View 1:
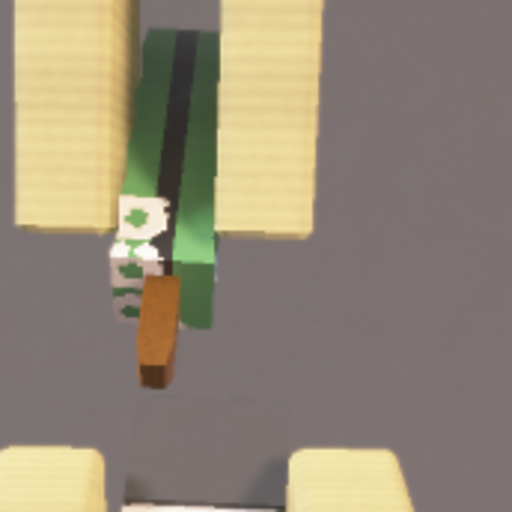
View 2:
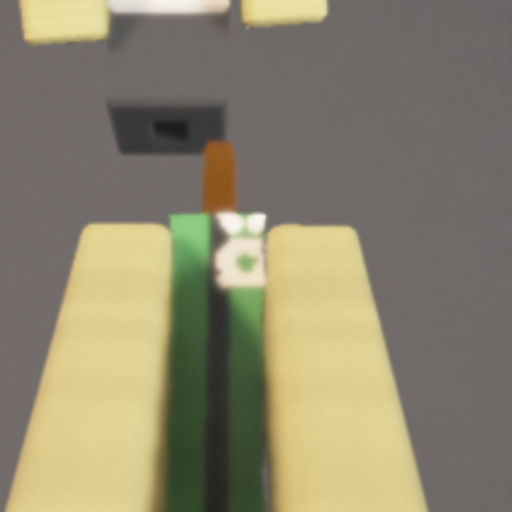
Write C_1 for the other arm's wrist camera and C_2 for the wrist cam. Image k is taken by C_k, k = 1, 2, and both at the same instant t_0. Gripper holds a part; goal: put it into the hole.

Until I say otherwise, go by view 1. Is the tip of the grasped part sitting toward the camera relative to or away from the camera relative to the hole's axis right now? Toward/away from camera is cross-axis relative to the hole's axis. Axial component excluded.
Toward

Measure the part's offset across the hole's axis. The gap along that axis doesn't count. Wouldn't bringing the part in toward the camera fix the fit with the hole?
No

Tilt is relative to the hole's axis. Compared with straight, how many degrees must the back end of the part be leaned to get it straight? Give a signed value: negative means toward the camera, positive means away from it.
+3°

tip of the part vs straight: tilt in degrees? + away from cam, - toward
+3°
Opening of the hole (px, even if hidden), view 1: (215, 446)
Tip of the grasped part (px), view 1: (152, 377)
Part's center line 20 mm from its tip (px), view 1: (178, 161)
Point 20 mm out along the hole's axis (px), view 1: (233, 234)
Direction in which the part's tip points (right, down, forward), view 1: [-0.09, 0.85, -0.51]
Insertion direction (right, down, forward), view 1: [-0.09, 0.83, -0.56]
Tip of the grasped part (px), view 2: (220, 148)
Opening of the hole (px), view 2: (169, 131)
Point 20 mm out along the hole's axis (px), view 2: (164, 363)
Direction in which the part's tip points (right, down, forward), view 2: [0.02, -0.95, 0.30]
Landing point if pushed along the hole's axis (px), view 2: (220, 114)
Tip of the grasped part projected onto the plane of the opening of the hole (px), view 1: (148, 412)

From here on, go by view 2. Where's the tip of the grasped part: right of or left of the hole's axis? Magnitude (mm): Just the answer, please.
Right, 4.3 mm

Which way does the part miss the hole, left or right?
right

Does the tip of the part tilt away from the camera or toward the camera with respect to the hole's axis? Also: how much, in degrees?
Away, 3°

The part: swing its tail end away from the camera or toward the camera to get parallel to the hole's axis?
Away
